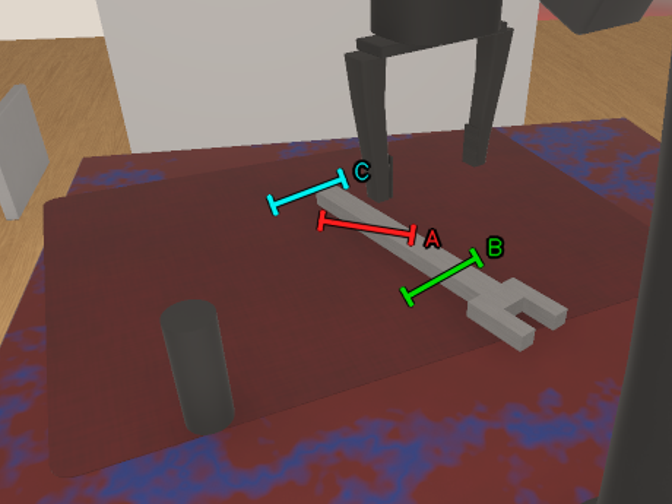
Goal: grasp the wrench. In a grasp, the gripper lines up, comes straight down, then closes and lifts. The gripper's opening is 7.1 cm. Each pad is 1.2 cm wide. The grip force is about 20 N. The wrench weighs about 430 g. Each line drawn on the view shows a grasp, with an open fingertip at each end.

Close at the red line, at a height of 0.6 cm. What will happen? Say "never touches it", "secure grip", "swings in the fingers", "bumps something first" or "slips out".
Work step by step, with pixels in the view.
Open fingertips: (321, 220) and (412, 235)
Way in: a finger hits the wrench at (412, 233).
Answer: bumps something first
